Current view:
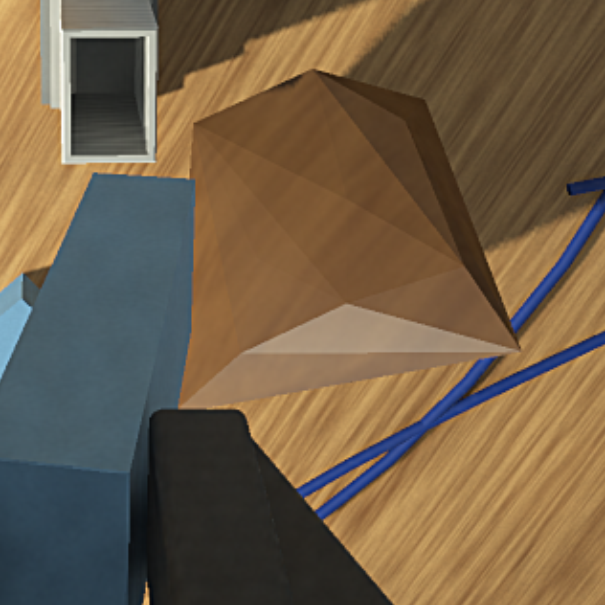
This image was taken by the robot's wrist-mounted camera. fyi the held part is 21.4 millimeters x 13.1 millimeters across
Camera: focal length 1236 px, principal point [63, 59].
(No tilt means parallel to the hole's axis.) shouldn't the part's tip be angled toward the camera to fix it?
yes

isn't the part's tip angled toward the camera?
no

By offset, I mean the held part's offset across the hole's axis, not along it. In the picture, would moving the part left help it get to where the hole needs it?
Yes

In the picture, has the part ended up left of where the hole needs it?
No

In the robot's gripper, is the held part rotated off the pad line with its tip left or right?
Right

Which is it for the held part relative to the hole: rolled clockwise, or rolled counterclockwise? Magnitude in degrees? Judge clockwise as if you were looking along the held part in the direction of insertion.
0°

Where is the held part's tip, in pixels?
[142, 252]

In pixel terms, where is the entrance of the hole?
[109, 97]

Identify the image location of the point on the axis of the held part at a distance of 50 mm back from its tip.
[76, 480]

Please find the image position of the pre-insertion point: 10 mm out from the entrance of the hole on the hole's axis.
[112, 114]

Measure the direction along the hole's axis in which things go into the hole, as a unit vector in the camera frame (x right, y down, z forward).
[-0.01, -0.27, 0.96]

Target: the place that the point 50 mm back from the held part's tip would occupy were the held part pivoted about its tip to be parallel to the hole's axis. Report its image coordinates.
[183, 487]

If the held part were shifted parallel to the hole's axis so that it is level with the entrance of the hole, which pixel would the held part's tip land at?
[116, 97]

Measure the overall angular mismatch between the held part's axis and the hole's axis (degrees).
11°
